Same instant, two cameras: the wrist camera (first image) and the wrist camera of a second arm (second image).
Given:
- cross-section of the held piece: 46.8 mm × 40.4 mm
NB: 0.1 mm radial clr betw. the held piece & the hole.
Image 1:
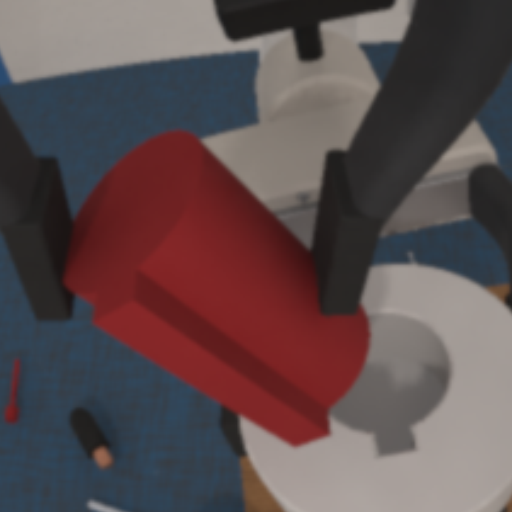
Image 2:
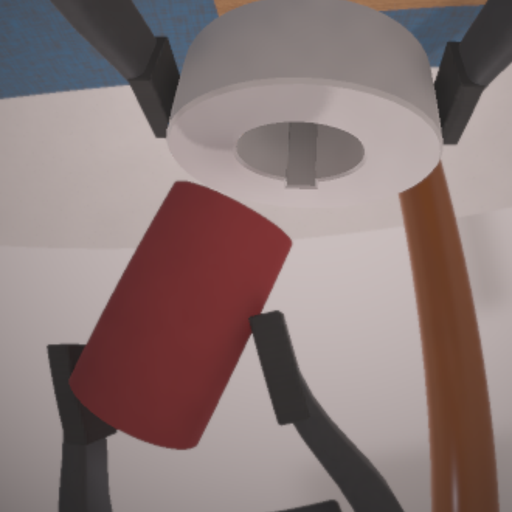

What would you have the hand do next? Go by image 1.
Swing the held piece's rear end 21° right and 3° to the near side, pivoting on its leading end. Move the held piece 20.1 mm right. Then slide it straight in.
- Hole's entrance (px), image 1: [381, 368]
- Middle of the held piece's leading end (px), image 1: [303, 352]
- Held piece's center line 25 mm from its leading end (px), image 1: [248, 307]
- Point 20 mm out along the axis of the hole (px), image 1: [375, 331]
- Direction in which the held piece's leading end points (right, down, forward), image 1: [0.62, 0.50, 0.61]
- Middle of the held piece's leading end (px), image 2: [231, 217]
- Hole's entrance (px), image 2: [300, 156]
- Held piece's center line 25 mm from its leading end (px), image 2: [194, 290]
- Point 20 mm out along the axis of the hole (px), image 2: [297, 217]
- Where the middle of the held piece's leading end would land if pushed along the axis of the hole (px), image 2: [238, 157]
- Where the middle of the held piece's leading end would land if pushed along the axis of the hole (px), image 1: [316, 387]
